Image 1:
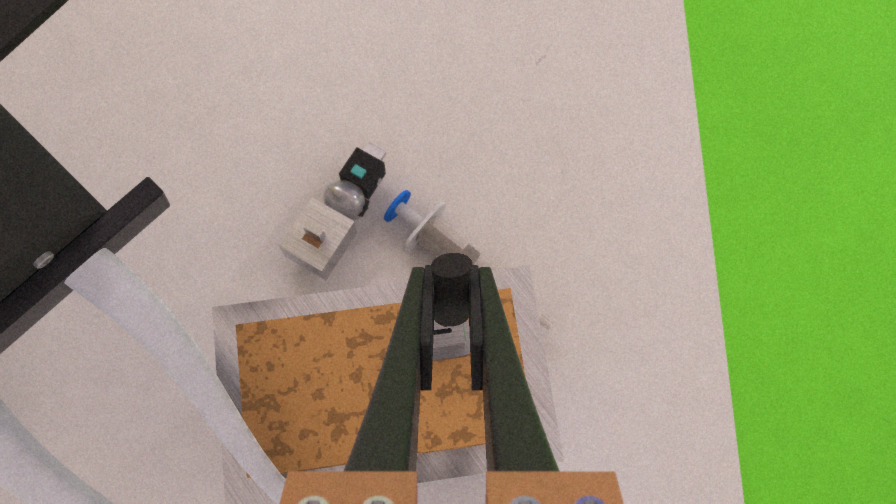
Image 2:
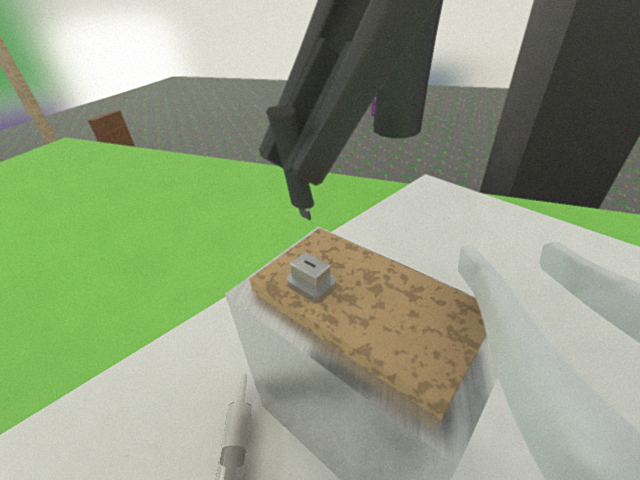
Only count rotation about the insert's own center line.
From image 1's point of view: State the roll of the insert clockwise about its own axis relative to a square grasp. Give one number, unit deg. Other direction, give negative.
-7.3
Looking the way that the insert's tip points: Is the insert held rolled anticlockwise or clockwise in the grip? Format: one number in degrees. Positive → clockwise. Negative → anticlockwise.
-7.3
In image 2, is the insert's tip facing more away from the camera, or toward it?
away
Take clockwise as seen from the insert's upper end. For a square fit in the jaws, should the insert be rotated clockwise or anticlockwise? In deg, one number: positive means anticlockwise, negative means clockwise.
-7.3
